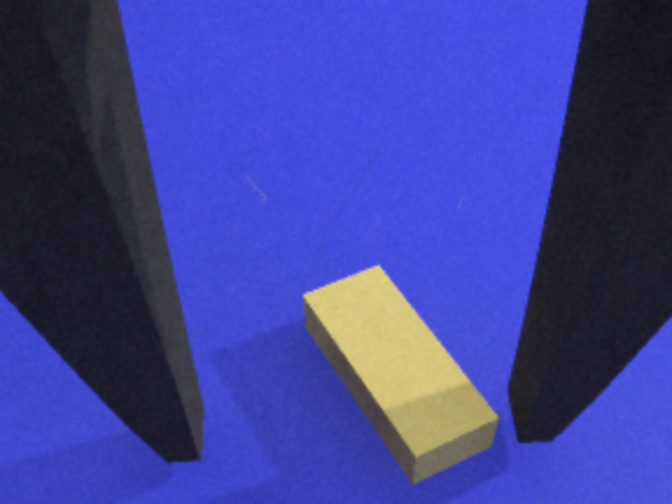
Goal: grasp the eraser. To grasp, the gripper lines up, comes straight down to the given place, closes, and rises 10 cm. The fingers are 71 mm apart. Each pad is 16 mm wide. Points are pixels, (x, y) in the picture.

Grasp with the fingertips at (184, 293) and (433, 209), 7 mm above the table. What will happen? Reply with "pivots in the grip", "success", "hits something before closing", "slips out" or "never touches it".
never touches it
